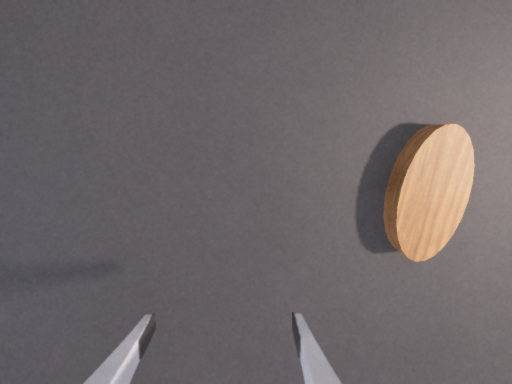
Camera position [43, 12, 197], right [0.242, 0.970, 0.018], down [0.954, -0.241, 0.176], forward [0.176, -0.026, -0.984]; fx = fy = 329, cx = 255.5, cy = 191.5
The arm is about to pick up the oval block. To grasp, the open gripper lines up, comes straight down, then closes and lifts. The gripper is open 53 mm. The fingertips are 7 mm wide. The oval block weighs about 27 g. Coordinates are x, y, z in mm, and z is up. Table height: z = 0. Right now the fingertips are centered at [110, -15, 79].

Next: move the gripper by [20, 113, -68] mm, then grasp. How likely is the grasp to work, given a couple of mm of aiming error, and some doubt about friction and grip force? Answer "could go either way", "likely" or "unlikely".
could go either way
